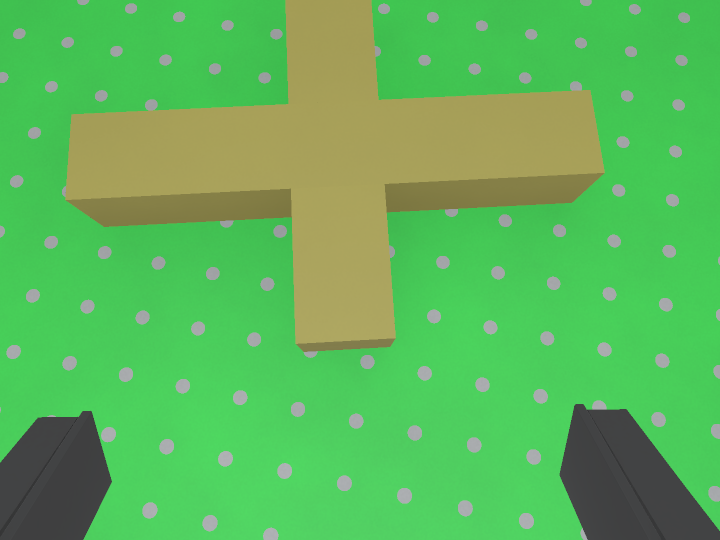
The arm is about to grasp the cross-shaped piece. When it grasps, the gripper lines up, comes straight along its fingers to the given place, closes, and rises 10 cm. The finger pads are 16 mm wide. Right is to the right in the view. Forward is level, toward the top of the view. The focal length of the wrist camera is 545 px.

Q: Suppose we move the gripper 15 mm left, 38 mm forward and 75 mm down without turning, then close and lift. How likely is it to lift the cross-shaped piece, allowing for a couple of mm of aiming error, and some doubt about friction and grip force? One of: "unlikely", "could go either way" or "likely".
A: likely

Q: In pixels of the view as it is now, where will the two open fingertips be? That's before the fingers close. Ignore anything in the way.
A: [175, 304] and [421, 301]

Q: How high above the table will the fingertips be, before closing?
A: 14 mm

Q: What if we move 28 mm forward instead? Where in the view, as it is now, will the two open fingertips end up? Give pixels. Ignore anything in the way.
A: [120, 286] and [552, 281]
